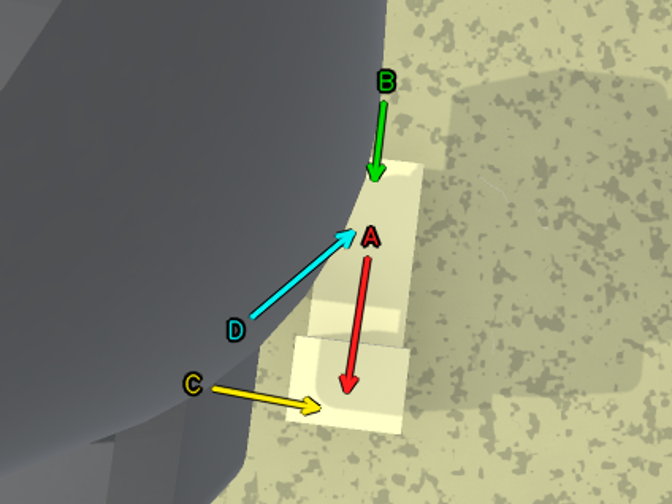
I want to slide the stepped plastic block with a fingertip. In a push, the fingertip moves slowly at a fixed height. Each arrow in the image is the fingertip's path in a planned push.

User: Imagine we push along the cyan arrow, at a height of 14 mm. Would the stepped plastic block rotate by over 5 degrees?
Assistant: Yes
